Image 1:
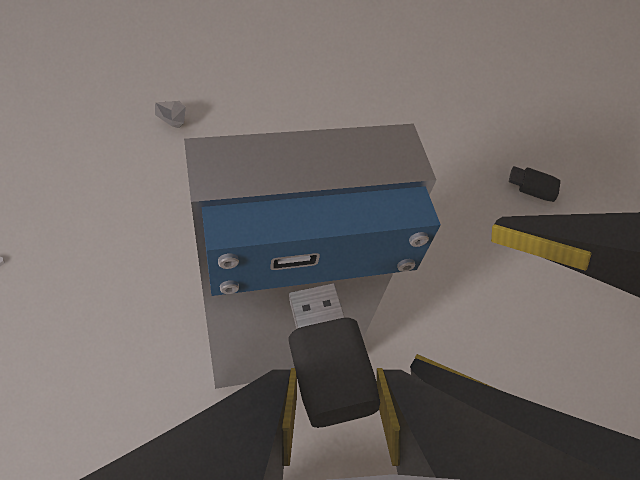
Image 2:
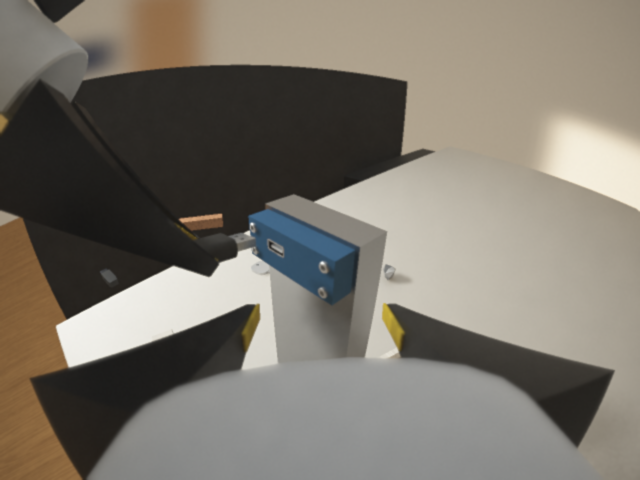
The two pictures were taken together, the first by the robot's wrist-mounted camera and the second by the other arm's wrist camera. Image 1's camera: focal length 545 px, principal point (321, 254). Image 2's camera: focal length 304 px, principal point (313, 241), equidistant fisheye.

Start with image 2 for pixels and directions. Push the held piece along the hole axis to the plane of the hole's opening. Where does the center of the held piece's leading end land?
(275, 228)
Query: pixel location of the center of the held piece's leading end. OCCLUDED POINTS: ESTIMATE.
(249, 239)
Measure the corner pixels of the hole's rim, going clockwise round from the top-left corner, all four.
(268, 239), (282, 248), (283, 256), (268, 247)
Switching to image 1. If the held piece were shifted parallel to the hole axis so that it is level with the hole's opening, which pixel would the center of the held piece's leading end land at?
(299, 239)
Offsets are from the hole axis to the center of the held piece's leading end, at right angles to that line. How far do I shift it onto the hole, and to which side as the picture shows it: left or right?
2.7 mm to the left
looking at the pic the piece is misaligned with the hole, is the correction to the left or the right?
to the left
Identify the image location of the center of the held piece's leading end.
(311, 292)
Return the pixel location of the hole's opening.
(295, 261)
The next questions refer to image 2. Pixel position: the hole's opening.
(275, 248)
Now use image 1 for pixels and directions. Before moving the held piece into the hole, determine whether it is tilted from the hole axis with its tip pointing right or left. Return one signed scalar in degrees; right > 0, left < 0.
-2
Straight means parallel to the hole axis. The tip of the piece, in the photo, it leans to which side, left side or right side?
left
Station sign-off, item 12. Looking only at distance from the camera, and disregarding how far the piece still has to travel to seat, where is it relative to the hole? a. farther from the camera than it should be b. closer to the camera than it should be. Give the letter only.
b
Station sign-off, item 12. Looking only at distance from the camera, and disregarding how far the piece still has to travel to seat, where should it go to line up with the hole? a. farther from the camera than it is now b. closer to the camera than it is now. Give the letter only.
a
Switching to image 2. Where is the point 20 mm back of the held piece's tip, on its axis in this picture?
(214, 249)
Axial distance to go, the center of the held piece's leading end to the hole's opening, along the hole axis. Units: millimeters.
16.7 mm
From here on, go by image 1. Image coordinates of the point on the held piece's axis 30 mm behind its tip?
(341, 399)
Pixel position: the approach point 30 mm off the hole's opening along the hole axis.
(315, 357)
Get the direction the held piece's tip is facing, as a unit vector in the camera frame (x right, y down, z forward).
[-0.24, -0.76, 0.60]
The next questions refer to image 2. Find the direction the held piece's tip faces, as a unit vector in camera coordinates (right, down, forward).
[0.69, -0.23, 0.69]
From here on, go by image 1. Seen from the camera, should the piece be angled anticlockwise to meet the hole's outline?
No
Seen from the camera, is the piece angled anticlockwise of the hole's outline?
Yes
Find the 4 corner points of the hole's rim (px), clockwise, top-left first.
(274, 259), (317, 254), (315, 263), (273, 268)
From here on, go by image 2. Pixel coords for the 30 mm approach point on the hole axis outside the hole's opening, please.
(229, 269)
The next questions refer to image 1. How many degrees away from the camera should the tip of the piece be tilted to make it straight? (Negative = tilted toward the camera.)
-7°
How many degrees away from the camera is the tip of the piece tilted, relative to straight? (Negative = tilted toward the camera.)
7°
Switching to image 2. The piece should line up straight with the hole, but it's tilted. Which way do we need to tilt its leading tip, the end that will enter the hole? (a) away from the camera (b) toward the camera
b
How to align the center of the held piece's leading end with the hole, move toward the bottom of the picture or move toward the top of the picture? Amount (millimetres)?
down, 9.6 mm
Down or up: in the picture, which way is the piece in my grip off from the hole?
up
